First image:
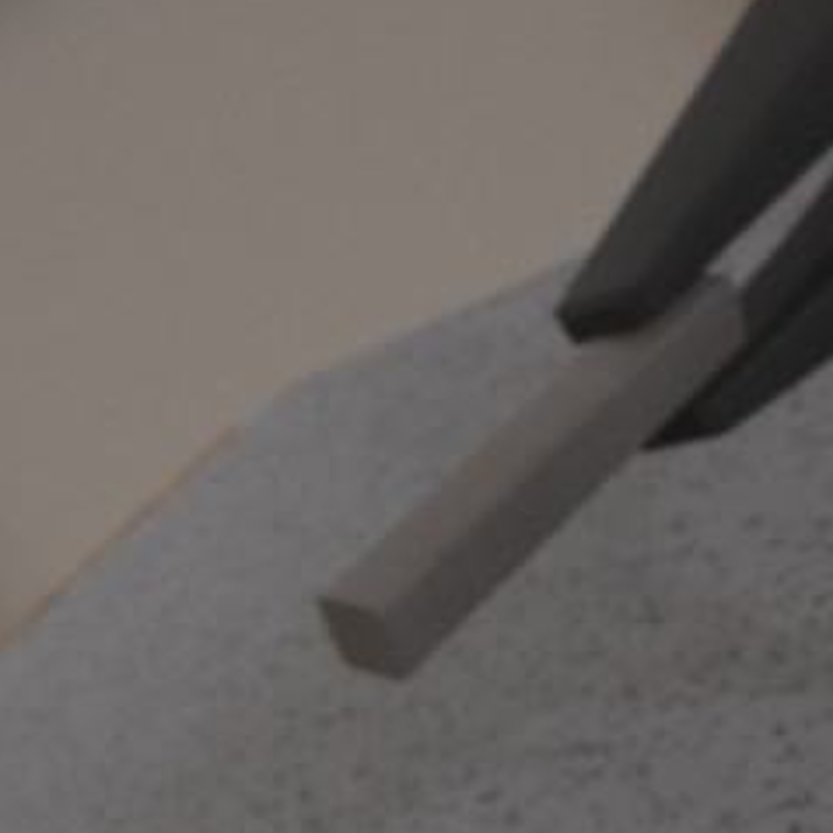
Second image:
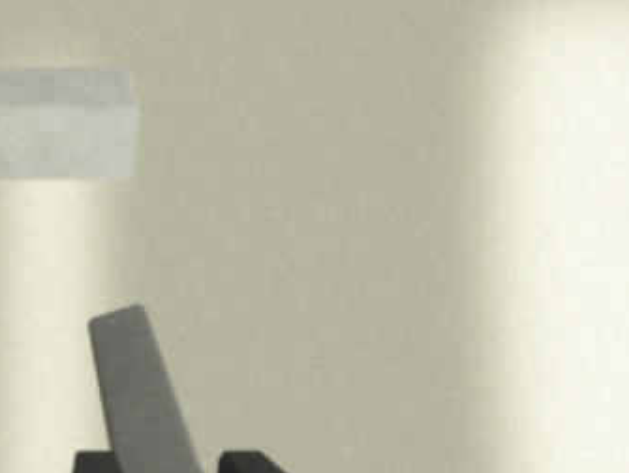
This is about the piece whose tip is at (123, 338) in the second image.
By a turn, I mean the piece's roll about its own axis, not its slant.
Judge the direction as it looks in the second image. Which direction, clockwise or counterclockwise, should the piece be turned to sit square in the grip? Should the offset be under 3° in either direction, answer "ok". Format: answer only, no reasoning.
clockwise
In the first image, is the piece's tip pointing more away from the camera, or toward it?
toward
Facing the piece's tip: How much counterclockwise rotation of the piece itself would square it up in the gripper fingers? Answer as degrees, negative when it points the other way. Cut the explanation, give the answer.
20
